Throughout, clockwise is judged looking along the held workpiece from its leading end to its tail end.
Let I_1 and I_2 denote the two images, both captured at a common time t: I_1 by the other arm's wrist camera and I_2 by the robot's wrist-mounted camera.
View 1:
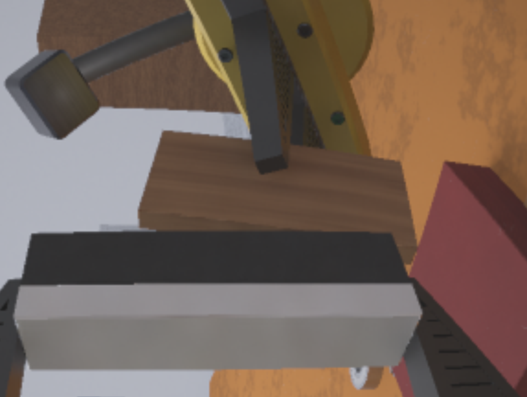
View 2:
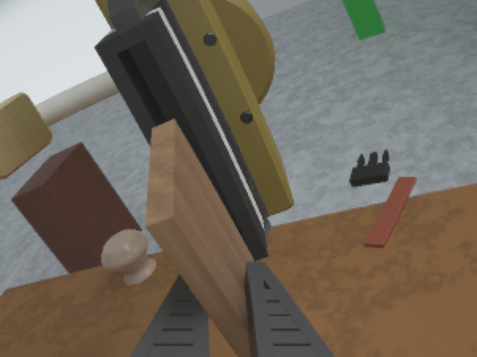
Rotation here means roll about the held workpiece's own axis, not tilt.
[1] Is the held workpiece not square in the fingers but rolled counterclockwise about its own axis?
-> No
